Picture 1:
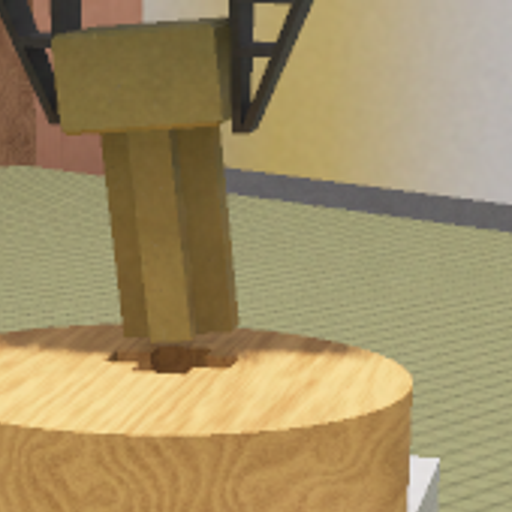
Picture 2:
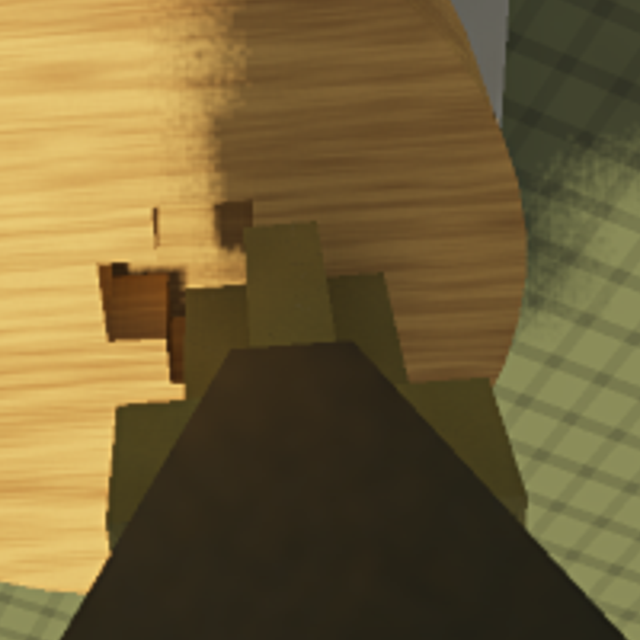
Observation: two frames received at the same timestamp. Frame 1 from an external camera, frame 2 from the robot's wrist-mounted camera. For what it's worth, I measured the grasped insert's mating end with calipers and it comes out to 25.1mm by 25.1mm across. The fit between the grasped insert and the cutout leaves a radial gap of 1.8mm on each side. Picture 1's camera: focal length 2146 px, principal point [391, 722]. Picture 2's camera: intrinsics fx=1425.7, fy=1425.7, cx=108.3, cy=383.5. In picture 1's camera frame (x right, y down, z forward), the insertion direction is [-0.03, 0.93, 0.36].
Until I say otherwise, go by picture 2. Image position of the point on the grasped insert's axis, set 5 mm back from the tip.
[287, 331]
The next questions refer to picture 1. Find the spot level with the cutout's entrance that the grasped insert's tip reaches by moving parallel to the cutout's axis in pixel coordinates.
[182, 351]
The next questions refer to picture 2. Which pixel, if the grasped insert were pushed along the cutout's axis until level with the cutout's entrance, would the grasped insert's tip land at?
[284, 292]
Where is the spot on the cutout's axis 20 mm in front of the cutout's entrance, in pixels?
[210, 390]
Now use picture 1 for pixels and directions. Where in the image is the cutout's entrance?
[172, 359]
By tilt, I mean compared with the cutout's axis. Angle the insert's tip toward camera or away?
away
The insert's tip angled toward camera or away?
toward
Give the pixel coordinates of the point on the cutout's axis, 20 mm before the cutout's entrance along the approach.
[172, 270]
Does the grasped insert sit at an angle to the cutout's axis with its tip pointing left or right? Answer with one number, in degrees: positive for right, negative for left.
6.0
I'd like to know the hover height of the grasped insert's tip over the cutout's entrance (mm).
4.5 mm
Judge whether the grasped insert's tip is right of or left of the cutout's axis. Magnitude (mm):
Right, 2.2 mm
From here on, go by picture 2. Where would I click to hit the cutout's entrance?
[209, 296]
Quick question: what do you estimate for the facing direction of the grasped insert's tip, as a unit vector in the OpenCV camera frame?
[0.06, -0.53, 0.85]
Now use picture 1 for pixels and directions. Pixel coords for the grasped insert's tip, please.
[182, 331]
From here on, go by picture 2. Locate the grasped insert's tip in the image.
[285, 312]
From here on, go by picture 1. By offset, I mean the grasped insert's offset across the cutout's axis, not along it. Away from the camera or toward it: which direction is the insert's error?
Away from the camera.
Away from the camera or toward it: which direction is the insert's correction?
Toward the camera.
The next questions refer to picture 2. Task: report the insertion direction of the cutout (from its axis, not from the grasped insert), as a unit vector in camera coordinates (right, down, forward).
[0.05, -0.62, 0.79]
